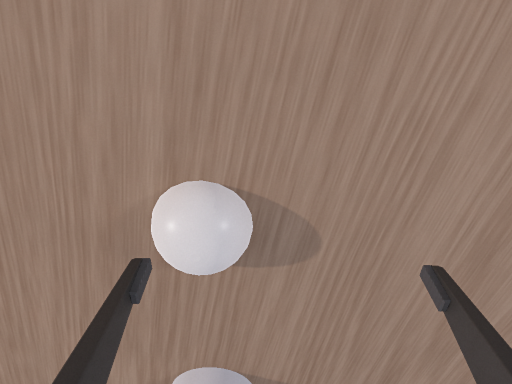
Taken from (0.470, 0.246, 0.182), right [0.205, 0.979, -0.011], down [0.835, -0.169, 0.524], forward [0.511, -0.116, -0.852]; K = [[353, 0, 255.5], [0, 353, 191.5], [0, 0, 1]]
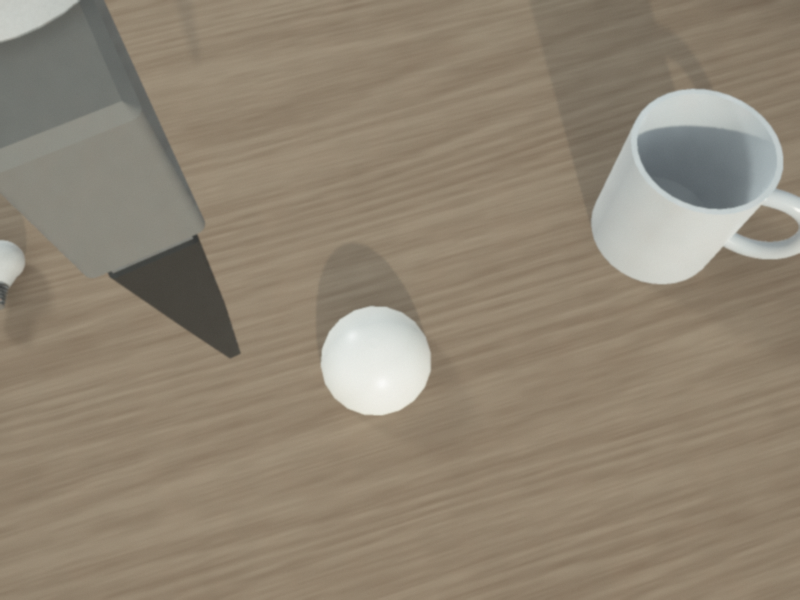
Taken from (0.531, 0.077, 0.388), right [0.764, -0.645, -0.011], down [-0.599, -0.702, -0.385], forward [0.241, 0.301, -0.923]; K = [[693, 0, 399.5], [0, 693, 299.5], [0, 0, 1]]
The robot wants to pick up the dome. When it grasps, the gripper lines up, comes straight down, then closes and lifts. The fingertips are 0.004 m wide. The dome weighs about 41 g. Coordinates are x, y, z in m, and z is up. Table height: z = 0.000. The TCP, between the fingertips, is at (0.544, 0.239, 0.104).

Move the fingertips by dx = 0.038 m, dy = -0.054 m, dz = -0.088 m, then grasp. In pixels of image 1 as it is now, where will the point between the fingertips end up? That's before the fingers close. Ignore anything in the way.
(195, 221)

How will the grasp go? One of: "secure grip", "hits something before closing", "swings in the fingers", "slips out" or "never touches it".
slips out

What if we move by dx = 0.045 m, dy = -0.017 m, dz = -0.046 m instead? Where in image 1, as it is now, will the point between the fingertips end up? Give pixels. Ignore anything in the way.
(259, 272)

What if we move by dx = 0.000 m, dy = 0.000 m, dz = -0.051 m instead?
(278, 180)
